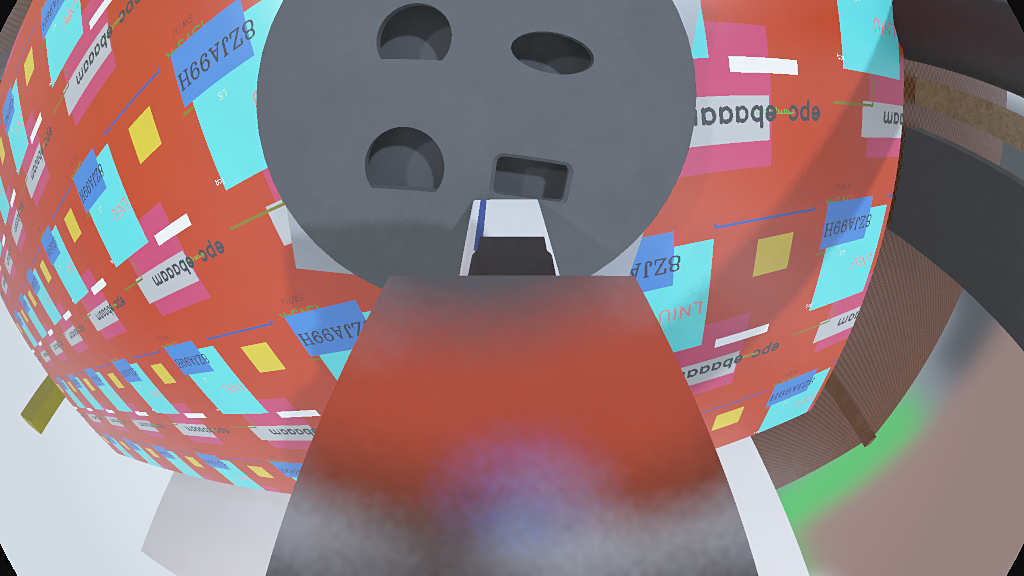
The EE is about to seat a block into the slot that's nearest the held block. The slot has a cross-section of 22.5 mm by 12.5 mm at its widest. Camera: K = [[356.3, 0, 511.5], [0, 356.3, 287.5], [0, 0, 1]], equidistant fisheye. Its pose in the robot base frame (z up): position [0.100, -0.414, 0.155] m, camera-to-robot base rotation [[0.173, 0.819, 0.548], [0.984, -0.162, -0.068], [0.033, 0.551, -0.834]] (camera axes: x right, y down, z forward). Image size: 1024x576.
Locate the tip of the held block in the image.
[505, 214]

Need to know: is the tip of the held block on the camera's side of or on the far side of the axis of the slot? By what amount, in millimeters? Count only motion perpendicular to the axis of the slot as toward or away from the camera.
9.4 mm to the far side

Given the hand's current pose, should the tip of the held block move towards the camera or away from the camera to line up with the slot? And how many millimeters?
9.4 mm towards

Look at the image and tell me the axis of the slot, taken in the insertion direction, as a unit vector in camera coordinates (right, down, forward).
[-0.03, -0.55, 0.83]

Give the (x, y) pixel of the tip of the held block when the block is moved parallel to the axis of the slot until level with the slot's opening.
[505, 212]

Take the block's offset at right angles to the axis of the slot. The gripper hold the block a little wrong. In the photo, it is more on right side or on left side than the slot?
Left side

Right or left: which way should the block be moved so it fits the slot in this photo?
right

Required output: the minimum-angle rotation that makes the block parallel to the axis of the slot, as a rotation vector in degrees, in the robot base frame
[0, 0, 0]

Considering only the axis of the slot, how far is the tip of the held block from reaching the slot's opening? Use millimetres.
1.4 mm

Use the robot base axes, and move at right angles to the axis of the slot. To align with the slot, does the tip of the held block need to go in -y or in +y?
+y

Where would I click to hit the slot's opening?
[531, 180]

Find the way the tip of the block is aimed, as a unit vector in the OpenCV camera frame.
[-0.03, -0.55, 0.83]

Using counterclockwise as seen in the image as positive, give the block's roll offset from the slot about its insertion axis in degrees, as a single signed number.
8

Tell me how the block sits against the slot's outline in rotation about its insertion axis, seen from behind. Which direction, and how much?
Counterclockwise, 8 degrees

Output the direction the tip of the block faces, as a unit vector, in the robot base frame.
[0.00, 0.00, -1.00]

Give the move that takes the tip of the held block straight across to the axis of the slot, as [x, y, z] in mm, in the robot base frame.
[-9.2, 9.7, 0.0]

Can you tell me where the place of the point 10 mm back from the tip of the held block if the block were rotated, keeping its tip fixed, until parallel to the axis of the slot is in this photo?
[506, 227]

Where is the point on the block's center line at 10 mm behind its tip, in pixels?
[506, 227]
